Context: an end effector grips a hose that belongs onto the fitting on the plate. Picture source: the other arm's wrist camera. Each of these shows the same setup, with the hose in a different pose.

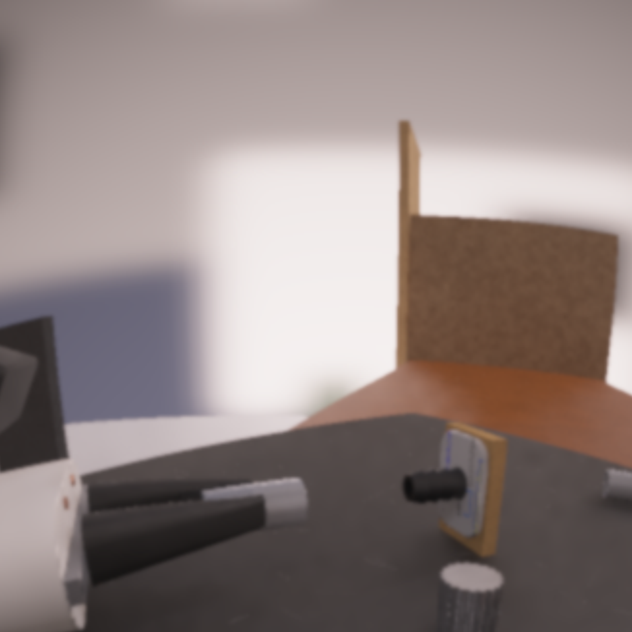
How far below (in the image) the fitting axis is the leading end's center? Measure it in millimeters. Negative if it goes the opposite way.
0.0

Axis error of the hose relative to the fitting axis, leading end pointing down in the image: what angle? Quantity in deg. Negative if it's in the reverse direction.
0

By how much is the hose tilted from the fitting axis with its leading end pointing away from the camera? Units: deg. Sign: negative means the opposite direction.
0

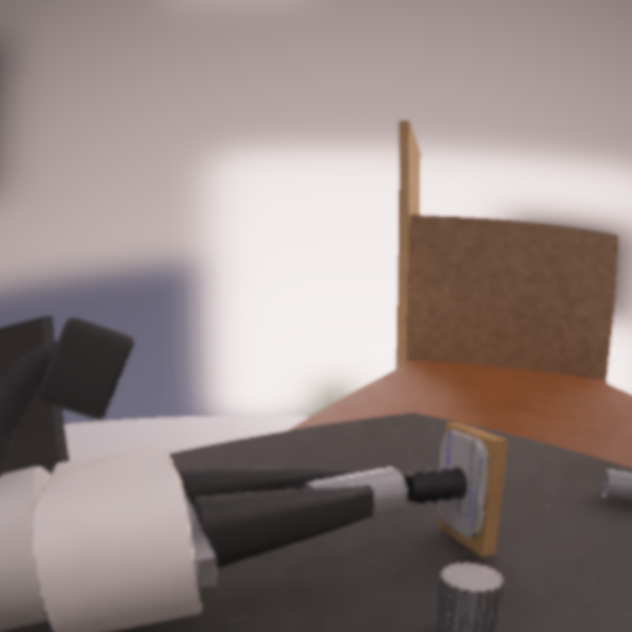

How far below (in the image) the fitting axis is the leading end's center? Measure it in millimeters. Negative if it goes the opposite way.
-0.1

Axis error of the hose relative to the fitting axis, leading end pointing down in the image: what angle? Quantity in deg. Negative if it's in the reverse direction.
-4

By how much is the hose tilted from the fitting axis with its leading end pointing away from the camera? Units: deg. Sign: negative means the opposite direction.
7

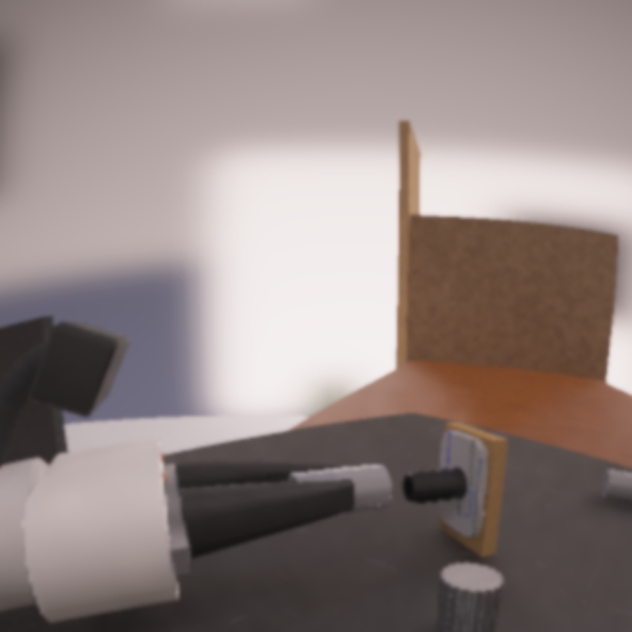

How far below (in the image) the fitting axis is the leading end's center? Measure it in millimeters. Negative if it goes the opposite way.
-2.1

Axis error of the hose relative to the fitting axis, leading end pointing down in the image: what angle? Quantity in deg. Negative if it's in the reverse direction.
0

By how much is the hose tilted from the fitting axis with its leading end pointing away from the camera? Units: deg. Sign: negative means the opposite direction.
0

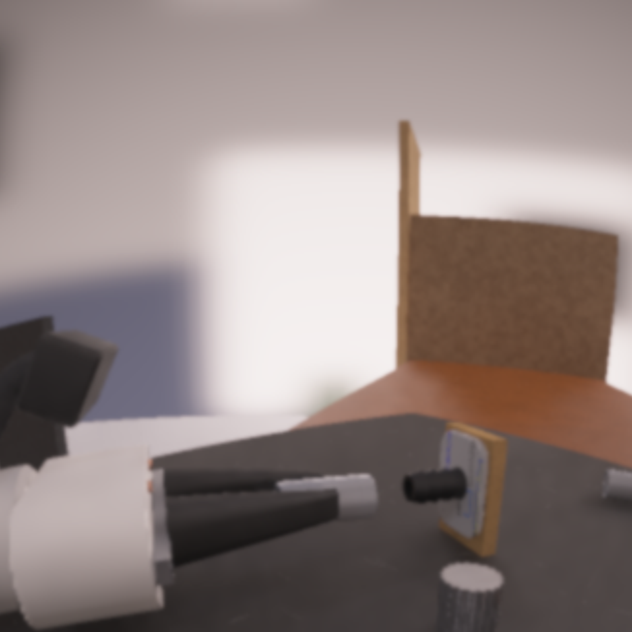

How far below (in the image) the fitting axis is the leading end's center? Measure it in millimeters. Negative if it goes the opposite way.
1.9

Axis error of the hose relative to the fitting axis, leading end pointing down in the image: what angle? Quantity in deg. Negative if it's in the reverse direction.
2

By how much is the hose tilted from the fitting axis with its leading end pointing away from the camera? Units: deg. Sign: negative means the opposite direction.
-3

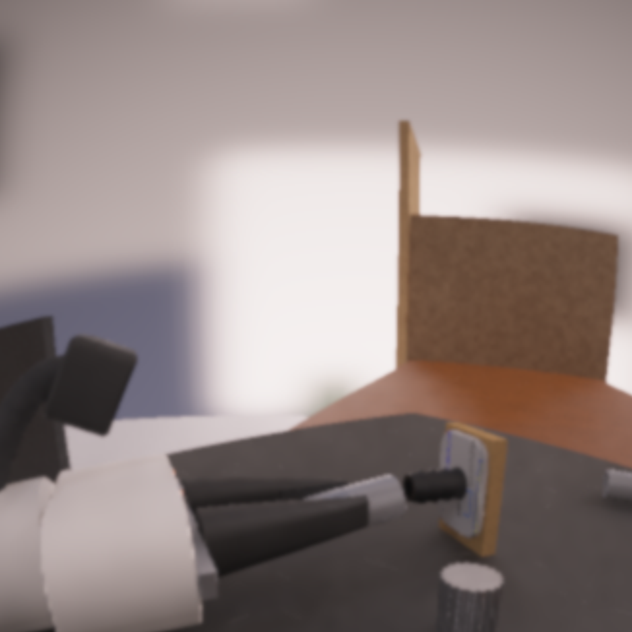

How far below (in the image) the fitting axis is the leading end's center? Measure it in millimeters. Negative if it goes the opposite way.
3.0

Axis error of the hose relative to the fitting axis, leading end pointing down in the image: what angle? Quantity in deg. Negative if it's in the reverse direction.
-9

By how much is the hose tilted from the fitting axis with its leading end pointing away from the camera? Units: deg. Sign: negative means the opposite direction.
-3

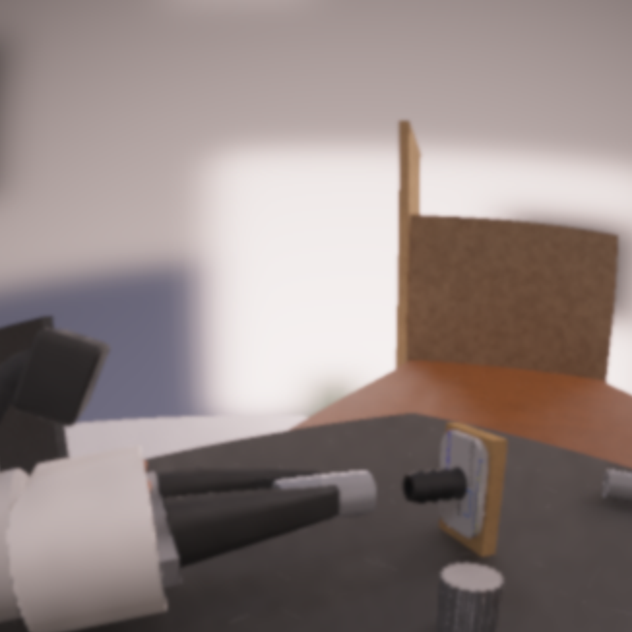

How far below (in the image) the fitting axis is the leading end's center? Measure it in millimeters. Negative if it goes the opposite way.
0.0

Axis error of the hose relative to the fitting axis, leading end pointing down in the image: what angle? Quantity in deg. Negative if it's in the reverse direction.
0

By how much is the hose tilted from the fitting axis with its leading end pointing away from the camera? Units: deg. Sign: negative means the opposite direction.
0

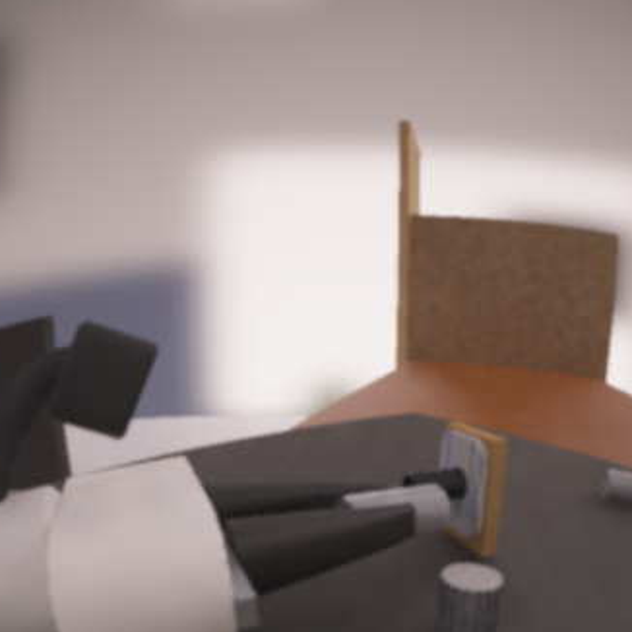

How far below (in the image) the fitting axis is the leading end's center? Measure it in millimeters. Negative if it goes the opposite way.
10.3

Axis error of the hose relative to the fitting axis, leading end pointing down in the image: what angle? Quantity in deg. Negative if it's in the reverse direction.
-1

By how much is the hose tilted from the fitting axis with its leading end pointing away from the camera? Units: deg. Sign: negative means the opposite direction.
3

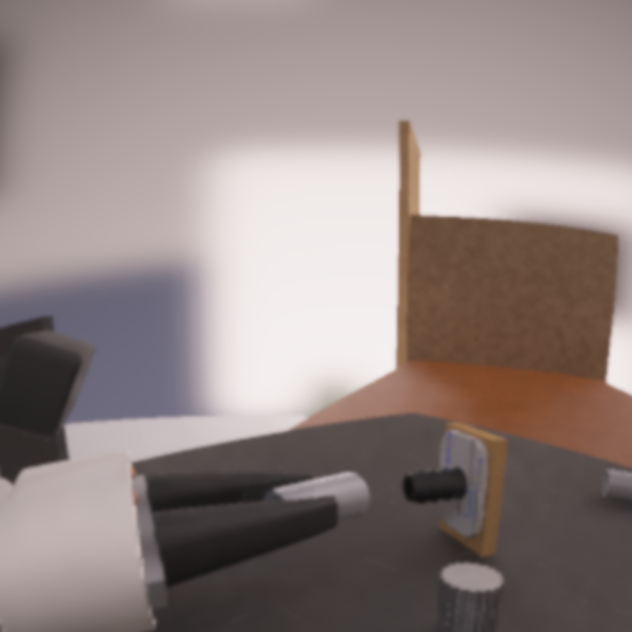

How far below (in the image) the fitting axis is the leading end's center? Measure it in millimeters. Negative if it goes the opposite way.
0.0

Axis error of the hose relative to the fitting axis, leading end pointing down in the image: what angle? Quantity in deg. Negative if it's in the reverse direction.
-6

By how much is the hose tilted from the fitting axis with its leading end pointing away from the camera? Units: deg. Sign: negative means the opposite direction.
18
